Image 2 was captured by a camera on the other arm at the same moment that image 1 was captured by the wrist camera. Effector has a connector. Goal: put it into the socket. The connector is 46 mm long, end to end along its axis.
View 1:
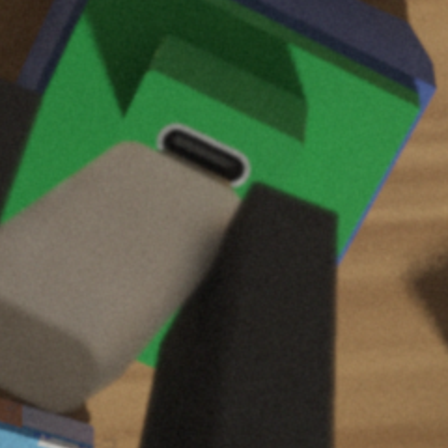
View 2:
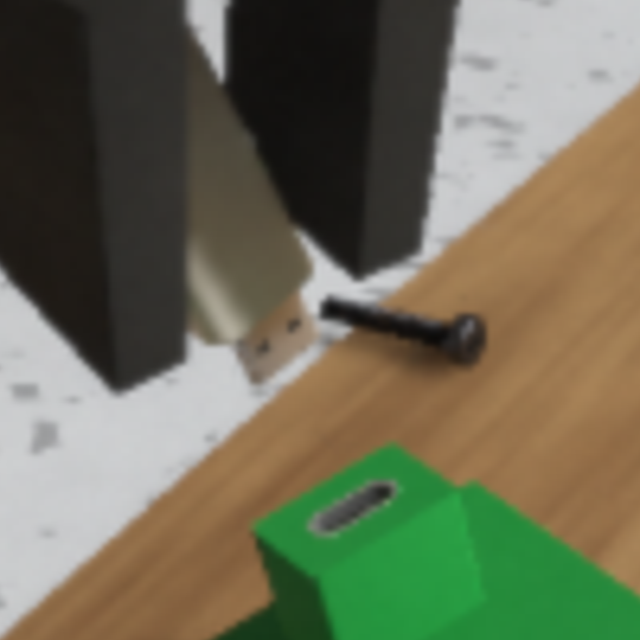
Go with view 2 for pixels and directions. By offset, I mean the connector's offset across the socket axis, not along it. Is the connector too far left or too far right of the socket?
left
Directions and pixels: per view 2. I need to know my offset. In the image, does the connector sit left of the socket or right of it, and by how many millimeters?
Left of it, 2.4 mm
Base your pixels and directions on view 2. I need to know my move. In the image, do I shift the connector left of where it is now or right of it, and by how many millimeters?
Right of it, 2.4 mm
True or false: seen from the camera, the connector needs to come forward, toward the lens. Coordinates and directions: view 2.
True
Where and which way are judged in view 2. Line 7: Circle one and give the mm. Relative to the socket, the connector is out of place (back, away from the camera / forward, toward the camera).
Back, away from the camera, 2.8 mm
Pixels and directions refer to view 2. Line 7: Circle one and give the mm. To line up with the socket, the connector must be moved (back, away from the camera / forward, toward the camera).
Forward, toward the camera, 2.8 mm
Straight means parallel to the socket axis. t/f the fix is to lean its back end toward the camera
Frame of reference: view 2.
false
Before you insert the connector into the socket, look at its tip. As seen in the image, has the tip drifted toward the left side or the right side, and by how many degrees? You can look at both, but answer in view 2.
The right side, 9.9 degrees
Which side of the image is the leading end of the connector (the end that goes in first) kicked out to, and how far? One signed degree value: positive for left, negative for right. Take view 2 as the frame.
-9.9°
